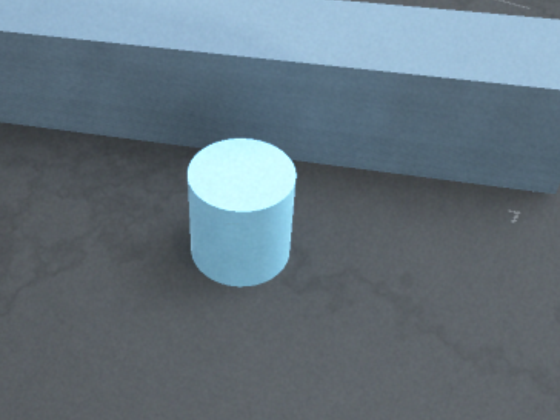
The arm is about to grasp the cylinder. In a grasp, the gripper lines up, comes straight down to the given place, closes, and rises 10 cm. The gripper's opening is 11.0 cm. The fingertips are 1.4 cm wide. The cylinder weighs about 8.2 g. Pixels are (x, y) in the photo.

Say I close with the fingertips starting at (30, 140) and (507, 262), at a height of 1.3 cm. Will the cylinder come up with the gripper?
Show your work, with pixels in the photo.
Way in: clear.
The fingers overlap it by 1.0 cm from their tips.
Width at the pads: 2.2 cm
Once gripped, the pads press on it head-on.
Weight: about 8.2 g
Center of mass: (240, 212), 0.4 cm horizontally from the middle of where it's gripped
The pads can hold that.
Answer: Yes.
